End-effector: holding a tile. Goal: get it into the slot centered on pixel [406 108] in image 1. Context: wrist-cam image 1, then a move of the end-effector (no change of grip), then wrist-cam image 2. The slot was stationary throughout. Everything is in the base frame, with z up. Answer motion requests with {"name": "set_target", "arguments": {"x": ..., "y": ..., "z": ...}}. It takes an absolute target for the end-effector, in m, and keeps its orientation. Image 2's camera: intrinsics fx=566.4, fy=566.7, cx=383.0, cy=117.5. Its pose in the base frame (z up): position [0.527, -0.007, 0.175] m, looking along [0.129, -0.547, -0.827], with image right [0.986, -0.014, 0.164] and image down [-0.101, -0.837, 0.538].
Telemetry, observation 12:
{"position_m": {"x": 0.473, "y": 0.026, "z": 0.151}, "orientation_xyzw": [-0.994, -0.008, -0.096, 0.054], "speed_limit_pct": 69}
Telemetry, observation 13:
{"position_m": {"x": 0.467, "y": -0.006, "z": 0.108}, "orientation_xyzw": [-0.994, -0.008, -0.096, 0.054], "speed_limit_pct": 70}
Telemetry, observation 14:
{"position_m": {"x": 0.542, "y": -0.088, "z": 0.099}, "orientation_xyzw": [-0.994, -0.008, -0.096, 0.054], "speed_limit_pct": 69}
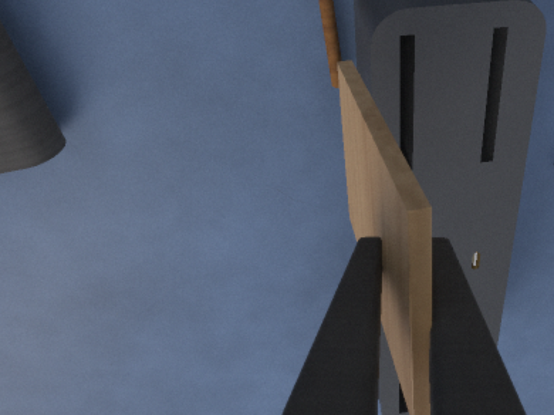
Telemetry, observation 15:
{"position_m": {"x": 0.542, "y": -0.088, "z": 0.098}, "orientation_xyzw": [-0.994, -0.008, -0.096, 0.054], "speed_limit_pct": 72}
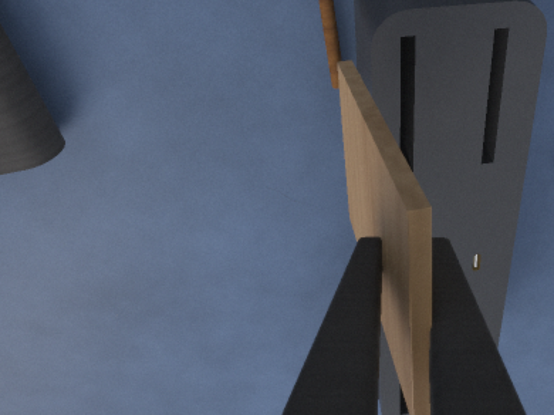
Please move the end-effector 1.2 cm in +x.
{"name": "set_target", "arguments": {"x": 0.554, "y": -0.088, "z": 0.098}}

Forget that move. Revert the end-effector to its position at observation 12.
{"name": "set_target", "arguments": {"x": 0.473, "y": 0.026, "z": 0.151}}
